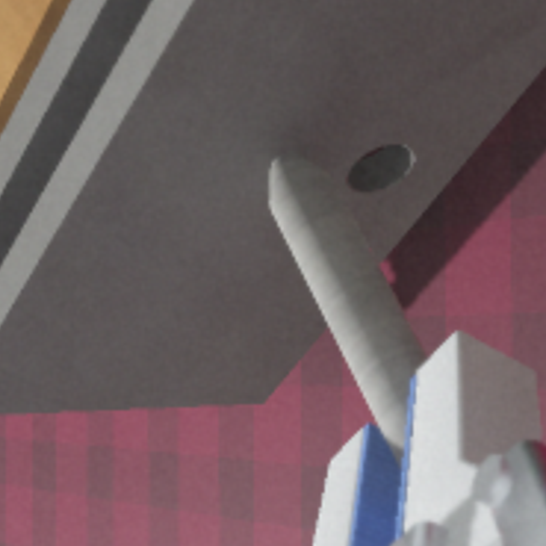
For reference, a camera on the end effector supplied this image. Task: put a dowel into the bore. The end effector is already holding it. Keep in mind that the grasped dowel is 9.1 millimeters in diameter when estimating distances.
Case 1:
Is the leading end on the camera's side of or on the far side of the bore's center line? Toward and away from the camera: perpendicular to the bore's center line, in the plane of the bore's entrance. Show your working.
Leading end at x=286, y=163, bore at x=381, y=169
Gap along the axis ≈ 0.2 mm
Pushed straight in, it lands at x=285, y=162
Its miss has a component of 49.4 px towards the camera
Scale that way ≈ 4.23 px/mm
Offset = 49.4 / 4.23 = 11.7 mm
Final answer: Camera's side

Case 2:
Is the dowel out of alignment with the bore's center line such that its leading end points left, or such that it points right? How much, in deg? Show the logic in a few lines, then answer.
Leading end at x=286, y=163
30 mm back along its center line: x=377, y=340
If it were straight, that would be at x=374, y=340
The difference has a component of 3.2 px right
At about 8.06 px/mm, that's 3.2 / 8.06 = 0.4 mm
Its back end leans asin(0.4 / 30) = 1° that way, so its leading end points left
Final answer: Left, 1°

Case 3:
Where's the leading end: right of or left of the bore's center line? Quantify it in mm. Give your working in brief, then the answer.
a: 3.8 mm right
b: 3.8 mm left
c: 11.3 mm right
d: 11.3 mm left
Leading end at x=286, y=163, bore at x=381, y=169
Gap along the axis ≈ 0.2 mm
Pushed straight in, it lands at x=285, y=162
Its miss has a component of 81.0 px left
Scale that way ≈ 7.18 px/mm
Offset = 81.0 / 7.18 = 11.3 mm
Final answer: d
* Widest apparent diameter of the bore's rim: 69 px
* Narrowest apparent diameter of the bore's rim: 39 px
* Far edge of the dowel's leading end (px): x=291, y=171
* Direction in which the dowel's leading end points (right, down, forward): [-0.46, -0.80, 0.39]
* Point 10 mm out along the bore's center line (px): x=409, y=222
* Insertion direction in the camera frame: [-0.45, -0.80, 0.41]
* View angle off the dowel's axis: 54°
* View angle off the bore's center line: 56°
